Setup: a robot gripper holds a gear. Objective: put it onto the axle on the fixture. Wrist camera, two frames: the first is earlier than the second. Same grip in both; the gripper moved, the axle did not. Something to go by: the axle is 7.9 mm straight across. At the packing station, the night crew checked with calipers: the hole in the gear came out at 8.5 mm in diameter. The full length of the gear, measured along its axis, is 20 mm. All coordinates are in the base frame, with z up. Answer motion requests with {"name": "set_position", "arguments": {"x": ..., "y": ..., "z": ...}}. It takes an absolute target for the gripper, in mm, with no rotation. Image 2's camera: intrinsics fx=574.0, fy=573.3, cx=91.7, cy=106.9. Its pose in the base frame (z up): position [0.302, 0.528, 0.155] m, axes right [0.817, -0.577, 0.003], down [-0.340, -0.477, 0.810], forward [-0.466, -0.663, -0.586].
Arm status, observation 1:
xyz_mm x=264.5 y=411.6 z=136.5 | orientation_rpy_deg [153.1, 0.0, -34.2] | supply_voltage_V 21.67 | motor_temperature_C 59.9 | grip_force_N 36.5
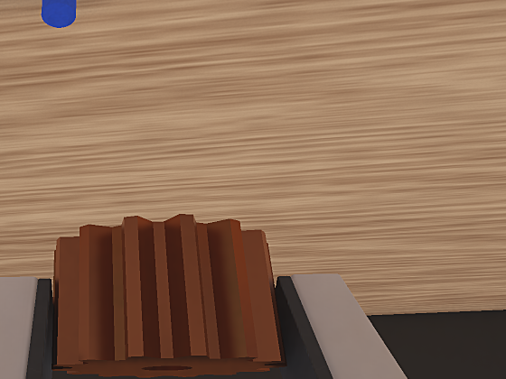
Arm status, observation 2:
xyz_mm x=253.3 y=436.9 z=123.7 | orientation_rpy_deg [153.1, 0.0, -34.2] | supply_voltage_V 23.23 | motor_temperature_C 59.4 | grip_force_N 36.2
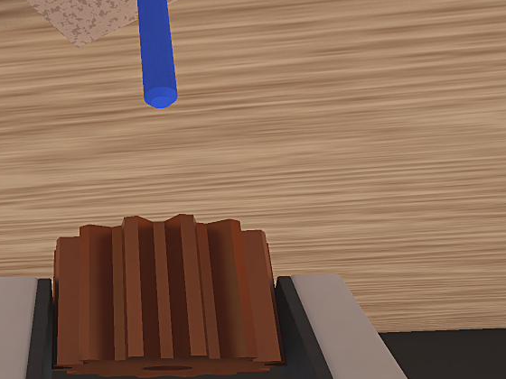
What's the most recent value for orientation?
[153.1, 0.0, -34.2]

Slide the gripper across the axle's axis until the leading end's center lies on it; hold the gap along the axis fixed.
{"name": "set_position", "arguments": {"x": 252.0, "y": 428.2, "z": 123.7}}
